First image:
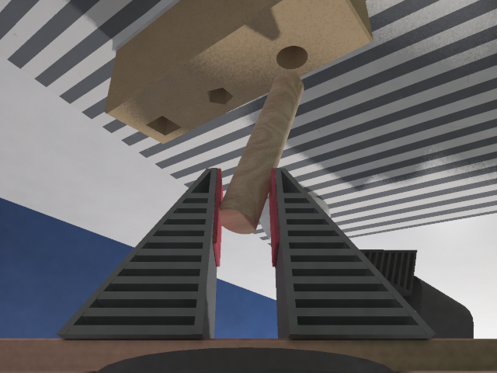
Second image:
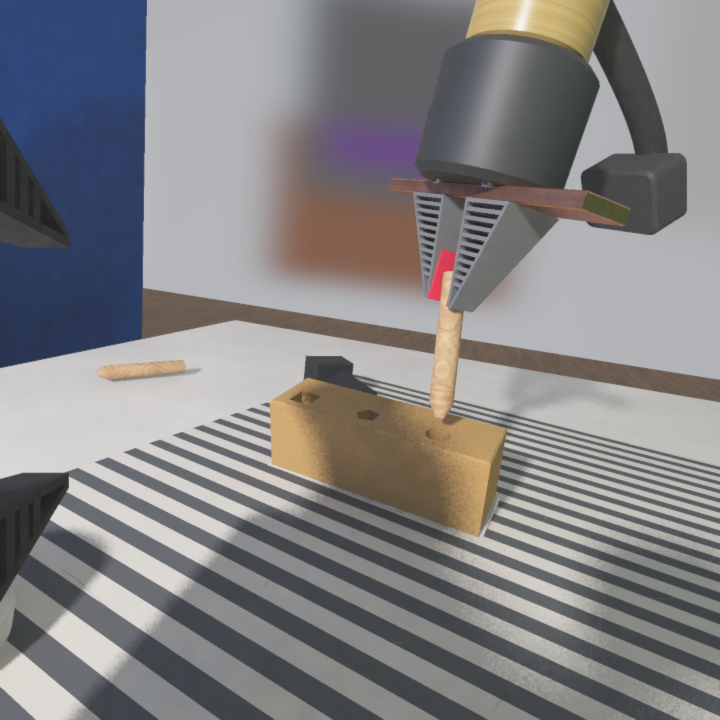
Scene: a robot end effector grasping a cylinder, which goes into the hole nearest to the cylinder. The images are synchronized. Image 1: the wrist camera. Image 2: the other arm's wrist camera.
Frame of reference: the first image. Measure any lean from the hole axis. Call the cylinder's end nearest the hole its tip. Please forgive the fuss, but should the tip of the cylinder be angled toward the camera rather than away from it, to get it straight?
Yes
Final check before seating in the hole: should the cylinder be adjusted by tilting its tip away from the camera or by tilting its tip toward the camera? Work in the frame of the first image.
It should be adjusted by tilting its tip 15.7° toward the camera.
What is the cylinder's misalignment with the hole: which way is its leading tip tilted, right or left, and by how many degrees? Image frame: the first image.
Right, 14.9 degrees
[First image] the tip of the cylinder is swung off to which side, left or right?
right
